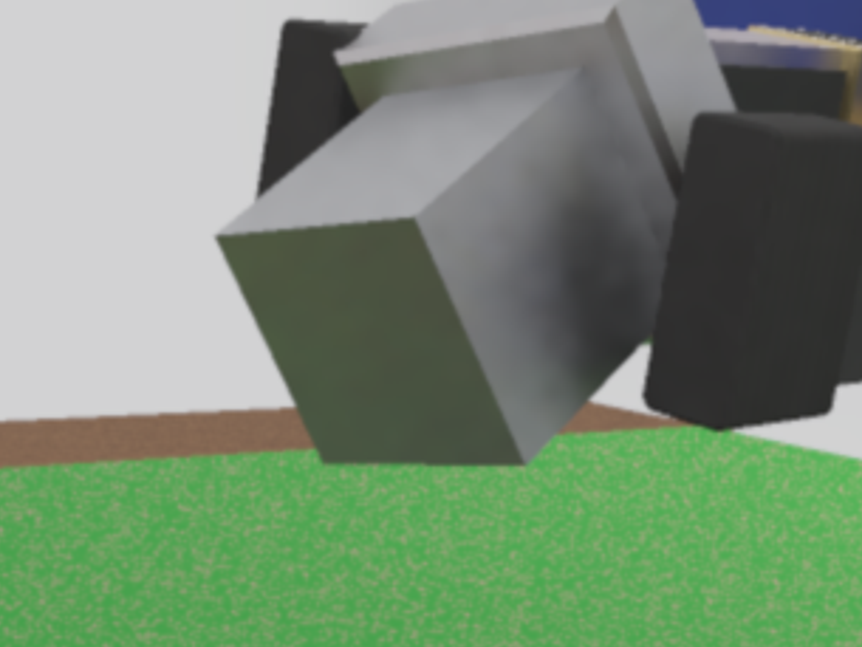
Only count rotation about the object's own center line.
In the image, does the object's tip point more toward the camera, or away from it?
Toward
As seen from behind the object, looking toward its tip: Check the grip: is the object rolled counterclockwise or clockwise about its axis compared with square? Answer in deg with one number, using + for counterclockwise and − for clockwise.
-16
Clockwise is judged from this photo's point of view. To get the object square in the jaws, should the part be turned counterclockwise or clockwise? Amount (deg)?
Clockwise, 16 degrees
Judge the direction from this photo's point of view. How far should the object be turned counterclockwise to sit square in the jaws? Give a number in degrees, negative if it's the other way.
-16
